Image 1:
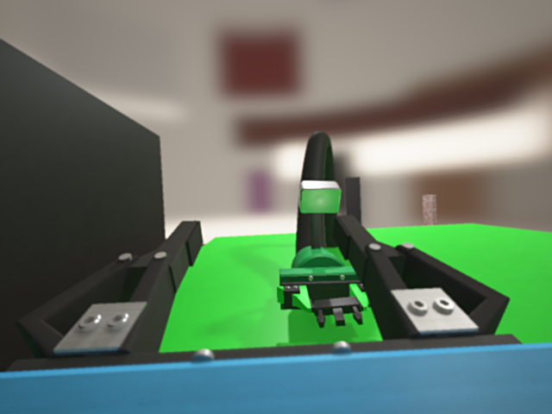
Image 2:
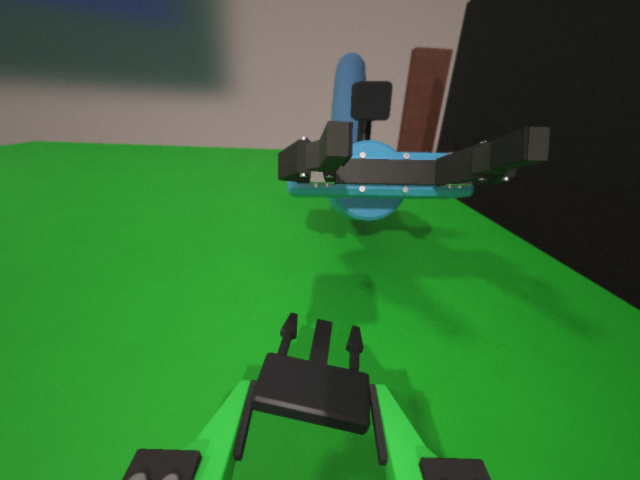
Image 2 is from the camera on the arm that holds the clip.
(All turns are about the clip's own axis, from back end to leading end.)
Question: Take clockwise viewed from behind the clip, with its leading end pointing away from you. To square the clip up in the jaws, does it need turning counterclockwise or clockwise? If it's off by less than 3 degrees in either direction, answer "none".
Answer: Counterclockwise
